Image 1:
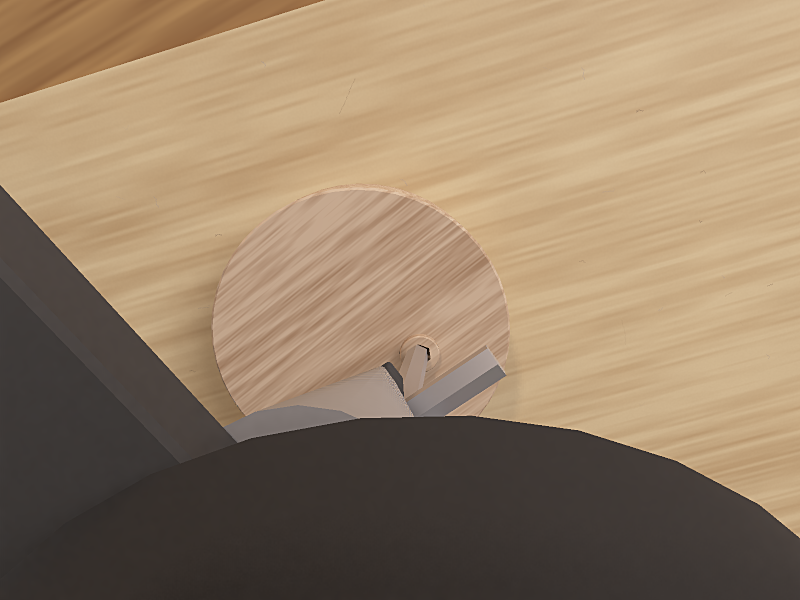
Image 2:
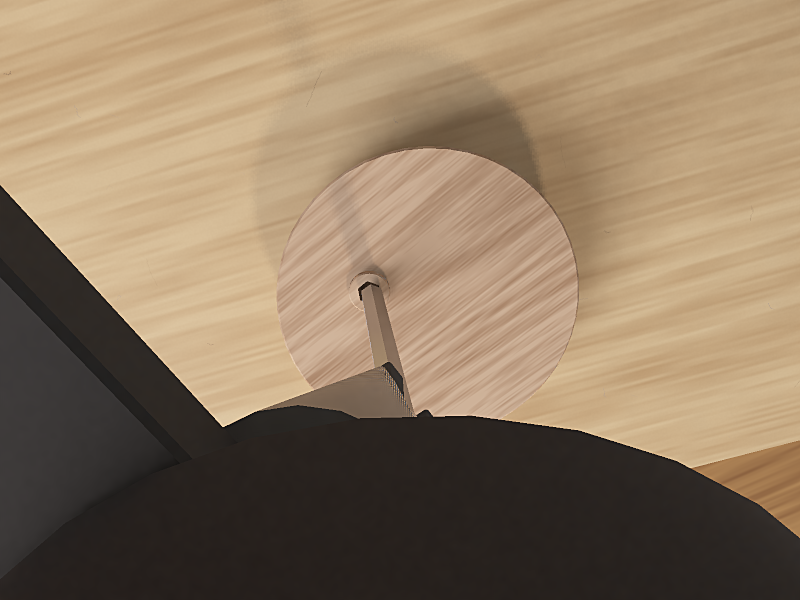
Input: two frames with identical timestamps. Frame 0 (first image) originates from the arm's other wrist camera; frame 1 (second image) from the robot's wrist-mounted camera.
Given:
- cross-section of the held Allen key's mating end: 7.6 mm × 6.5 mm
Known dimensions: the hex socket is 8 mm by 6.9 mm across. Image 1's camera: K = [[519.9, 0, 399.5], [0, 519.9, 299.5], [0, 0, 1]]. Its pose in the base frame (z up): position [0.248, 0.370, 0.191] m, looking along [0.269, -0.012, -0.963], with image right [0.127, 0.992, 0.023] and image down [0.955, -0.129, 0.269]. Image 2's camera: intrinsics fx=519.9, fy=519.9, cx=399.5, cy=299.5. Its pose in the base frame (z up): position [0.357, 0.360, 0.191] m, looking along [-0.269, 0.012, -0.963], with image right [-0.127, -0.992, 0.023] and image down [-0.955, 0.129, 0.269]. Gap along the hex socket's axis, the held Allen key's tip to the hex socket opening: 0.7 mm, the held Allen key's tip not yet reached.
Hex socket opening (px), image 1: x=419, y=355
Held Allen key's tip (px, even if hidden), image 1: x=417, y=355
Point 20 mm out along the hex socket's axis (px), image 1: x=423, y=379
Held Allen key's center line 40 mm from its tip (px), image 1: x=408, y=386
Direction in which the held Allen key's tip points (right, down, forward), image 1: [0.09, -0.10, 0.99]
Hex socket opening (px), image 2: x=369, y=292
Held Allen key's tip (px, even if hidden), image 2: x=371, y=294
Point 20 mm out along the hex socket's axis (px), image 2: x=367, y=310
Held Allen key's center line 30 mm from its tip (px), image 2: x=381, y=339
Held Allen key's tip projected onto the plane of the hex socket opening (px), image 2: x=371, y=293
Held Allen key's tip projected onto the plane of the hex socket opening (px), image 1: x=417, y=354
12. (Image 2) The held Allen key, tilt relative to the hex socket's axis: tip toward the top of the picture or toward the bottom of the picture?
Up
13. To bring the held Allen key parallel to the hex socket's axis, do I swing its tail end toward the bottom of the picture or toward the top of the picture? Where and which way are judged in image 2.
Up
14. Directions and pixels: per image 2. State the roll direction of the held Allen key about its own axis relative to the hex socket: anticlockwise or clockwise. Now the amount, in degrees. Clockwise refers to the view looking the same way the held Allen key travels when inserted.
Clockwise, 3°
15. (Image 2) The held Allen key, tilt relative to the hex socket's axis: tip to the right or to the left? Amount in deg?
Left, 7°
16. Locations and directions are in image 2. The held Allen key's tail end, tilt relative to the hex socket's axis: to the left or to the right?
Right
